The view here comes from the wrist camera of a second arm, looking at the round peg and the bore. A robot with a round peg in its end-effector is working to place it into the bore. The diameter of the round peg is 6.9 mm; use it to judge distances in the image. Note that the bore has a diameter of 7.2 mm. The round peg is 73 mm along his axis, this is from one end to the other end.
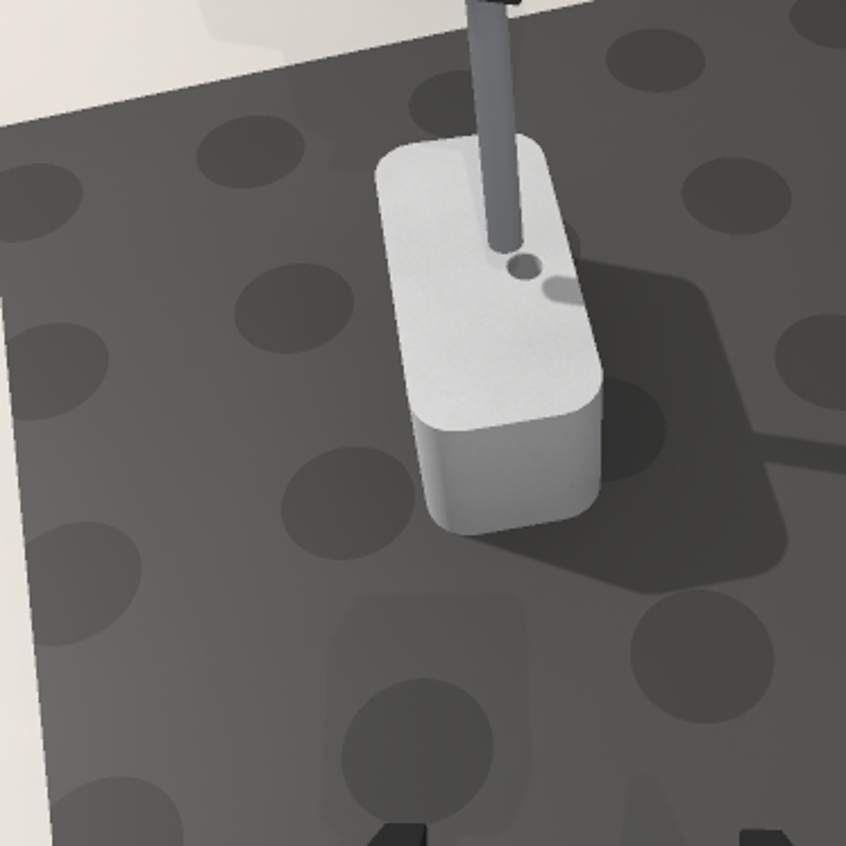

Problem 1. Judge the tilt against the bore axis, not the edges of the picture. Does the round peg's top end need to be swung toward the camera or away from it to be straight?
The top end needs to be swung toward the camera.
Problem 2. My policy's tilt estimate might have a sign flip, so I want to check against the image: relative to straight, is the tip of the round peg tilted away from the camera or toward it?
The tip is tilted toward the camera.
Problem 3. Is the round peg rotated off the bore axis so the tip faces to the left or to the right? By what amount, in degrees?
right, 1°
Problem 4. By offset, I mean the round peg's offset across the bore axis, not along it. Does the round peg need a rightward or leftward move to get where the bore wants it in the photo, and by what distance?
Rightward, 4 mm
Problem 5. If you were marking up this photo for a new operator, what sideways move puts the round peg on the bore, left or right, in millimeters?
Right, 4 mm
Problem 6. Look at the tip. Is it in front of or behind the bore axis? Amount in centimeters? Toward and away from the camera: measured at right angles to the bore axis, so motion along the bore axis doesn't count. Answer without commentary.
in front, 0.3 cm
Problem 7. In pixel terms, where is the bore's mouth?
[525, 265]
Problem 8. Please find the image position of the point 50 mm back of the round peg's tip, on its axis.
[486, 14]
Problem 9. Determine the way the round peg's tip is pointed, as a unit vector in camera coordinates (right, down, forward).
[0.02, 0.72, 0.69]
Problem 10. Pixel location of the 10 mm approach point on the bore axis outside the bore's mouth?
[523, 231]
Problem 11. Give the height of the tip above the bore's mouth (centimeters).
1.0 cm
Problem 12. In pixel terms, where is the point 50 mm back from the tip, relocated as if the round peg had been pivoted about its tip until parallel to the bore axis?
[492, 35]
